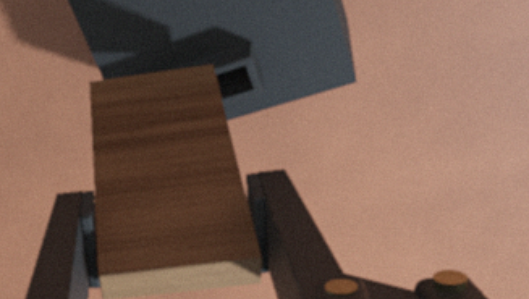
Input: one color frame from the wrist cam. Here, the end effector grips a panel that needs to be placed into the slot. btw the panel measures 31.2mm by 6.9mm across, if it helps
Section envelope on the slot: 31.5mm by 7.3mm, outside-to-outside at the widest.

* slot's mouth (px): [190, 96]
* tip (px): [151, 84]
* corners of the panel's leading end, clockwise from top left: [89, 81], [212, 63], [213, 87], [92, 104]
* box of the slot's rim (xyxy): [129, 64, 254, 125]
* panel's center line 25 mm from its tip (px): [159, 140]
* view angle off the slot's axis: 28.2°
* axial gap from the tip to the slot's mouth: 4.2 mm
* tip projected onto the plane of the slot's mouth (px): [153, 77]
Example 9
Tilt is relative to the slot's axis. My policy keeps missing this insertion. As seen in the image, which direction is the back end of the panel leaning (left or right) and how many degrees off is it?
Right, 10.5 degrees
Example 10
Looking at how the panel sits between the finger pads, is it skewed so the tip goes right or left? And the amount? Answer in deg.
1.8° left
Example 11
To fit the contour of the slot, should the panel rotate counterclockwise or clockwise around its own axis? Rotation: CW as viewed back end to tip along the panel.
counterclockwise
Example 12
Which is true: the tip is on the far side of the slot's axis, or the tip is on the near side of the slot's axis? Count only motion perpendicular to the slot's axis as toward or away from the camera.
near side
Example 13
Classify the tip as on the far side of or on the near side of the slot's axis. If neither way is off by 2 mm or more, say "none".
near side
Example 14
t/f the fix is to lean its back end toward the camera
true
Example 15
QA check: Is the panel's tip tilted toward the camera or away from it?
The tip is tilted 2.0° toward the camera.
